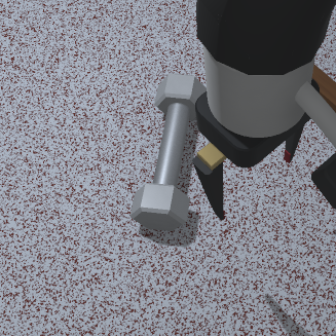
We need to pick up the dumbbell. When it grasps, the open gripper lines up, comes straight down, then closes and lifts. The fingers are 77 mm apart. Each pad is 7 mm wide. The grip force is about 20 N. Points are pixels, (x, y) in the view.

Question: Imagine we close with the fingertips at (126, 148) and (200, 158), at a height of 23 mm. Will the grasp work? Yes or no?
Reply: Yes
